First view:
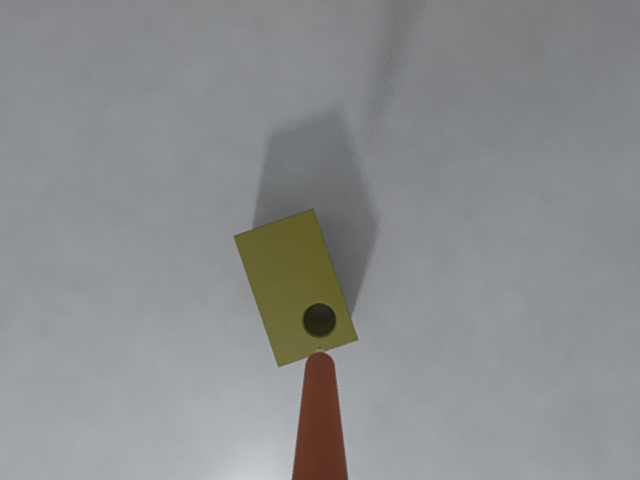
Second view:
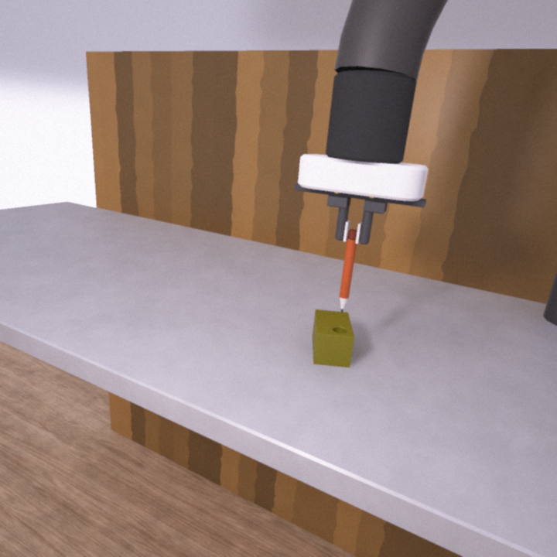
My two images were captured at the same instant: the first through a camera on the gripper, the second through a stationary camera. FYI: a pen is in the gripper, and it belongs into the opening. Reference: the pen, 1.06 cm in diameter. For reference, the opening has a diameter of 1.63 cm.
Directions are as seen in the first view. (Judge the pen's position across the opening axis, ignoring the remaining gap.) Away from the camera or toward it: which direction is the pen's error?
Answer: Away from the camera.
